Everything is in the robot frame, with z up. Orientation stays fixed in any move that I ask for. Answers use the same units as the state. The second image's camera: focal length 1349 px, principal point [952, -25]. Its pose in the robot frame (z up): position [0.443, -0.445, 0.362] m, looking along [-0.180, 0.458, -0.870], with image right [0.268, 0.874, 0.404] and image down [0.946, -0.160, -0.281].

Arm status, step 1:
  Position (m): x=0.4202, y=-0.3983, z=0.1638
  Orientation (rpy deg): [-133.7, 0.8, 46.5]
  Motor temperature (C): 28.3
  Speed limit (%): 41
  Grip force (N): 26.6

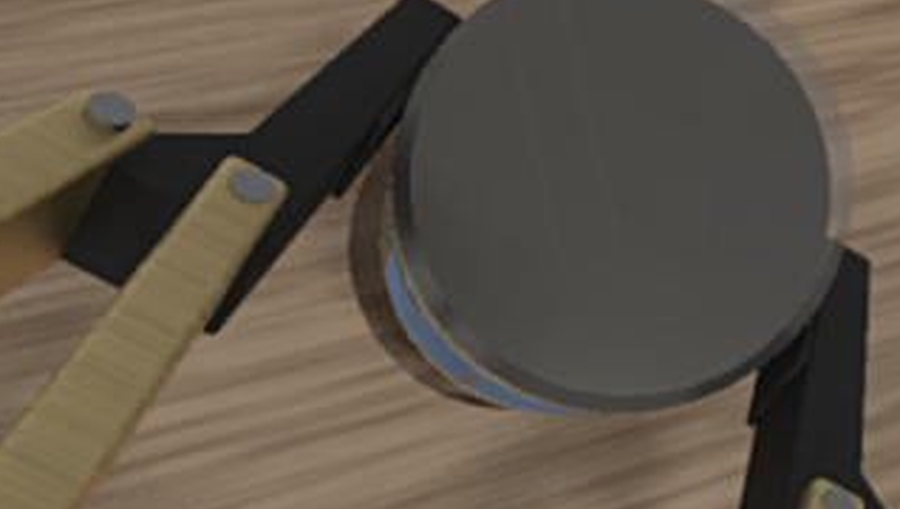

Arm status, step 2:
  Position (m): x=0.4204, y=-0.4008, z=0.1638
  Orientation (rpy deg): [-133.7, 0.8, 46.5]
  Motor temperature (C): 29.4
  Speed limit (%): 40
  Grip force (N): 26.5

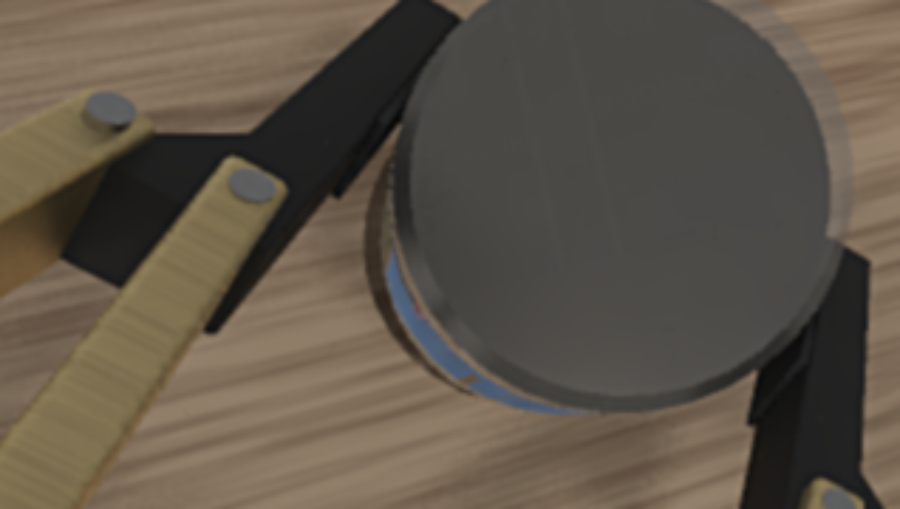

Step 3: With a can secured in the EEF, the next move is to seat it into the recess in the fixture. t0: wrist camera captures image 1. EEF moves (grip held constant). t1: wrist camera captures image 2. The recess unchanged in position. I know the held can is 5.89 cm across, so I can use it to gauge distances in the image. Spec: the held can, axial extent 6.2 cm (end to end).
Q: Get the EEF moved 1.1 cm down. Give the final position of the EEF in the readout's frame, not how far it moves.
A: x=0.4204, y=-0.4008, z=0.1528
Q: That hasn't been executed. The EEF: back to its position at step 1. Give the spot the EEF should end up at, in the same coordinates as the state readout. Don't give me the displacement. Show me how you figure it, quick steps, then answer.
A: Now at x=0.4204, y=-0.4008, z=0.1638
Move by x=-0.0002, y=0.0025, z=0.0000
x: 0.4204 - 0.0002 = 0.4202
y: -0.4008 + 0.0025 = -0.3983
z: 0.1638 + 0.0000 = 0.1638
Final answer: x=0.4202, y=-0.3983, z=0.1638
